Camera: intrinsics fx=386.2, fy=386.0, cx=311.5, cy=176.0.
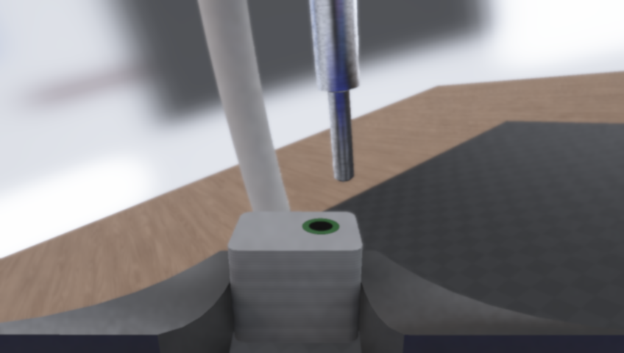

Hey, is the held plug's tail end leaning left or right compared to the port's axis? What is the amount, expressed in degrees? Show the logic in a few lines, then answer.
Tip at (344, 178)
30 mm back along its center line: (333, 13)
If it were straight, that would be at (348, 13)
The difference has a component of 15.6 px left
At about 5.97 px/mm, that's 15.6 / 5.97 = 2.6 mm
Its tail end leans asin(2.6 / 30) = 5° that way, so its tip points right
So: 5° left
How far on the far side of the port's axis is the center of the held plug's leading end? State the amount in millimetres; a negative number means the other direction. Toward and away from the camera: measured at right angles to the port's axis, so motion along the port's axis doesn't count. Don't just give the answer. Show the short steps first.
Tip at (344, 178), port at (320, 226)
Gap along the axis ≈ 8.4 mm
Pushed straight in, it lands at (343, 218)
Its miss has a component of 8.5 px away from the camera
Scale that way ≈ 2.12 px/mm
Offset = 8.5 / 2.12 = 4.0 mm
So: 4.0
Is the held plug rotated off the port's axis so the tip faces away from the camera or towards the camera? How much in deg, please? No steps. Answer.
7° away
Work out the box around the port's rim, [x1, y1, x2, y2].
[308, 221, 332, 231]
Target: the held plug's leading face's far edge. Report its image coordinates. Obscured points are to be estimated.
(344, 175)
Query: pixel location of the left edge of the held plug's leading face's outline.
(337, 179)
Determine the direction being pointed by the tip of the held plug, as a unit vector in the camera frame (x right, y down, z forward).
[0.09, 0.91, 0.41]
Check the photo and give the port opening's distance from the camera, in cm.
7.5 cm
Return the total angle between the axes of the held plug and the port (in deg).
8
